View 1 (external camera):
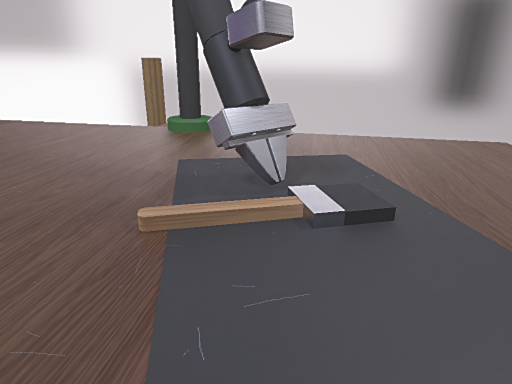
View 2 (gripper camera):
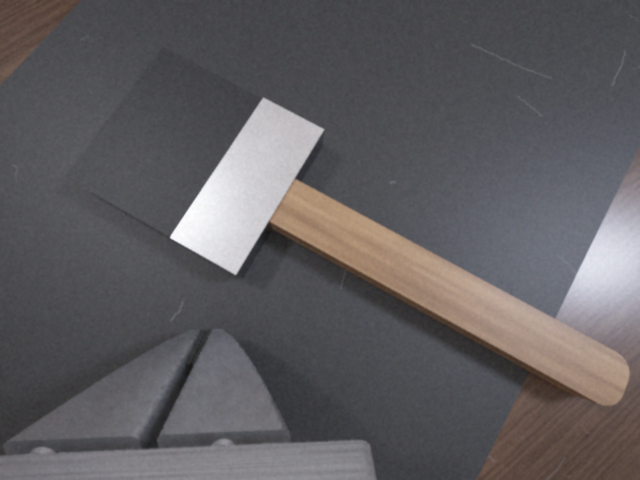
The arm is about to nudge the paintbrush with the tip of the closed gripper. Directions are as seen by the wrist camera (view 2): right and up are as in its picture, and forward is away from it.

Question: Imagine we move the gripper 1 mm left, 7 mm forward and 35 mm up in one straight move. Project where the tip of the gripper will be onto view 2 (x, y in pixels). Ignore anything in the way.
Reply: (211, 235)

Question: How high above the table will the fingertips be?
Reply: 9 mm

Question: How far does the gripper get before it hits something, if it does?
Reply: About 21 mm
